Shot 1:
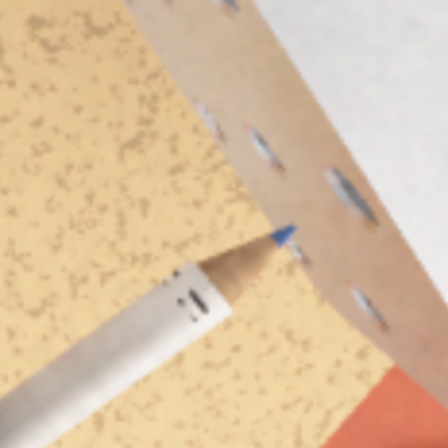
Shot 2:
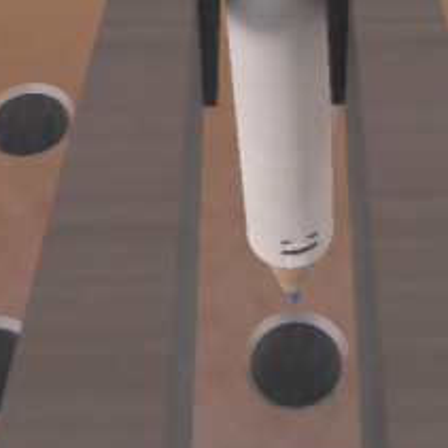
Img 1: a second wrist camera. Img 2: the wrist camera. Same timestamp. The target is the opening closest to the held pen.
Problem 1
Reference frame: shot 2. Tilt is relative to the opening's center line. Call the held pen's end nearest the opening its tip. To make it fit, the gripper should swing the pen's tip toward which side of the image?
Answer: Left

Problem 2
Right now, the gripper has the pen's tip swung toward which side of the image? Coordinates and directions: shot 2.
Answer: Right

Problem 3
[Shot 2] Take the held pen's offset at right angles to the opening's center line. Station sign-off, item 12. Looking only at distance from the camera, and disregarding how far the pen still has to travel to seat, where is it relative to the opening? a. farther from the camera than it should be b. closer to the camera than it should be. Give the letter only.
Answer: a

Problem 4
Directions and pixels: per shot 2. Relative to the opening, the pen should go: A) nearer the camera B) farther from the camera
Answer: A

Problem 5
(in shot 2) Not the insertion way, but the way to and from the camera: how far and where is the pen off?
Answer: 3 mm too far from the camera

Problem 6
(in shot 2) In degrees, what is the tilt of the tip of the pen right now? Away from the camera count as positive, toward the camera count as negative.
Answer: +3°

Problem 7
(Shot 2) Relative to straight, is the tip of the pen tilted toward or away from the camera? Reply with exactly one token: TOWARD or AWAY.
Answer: AWAY
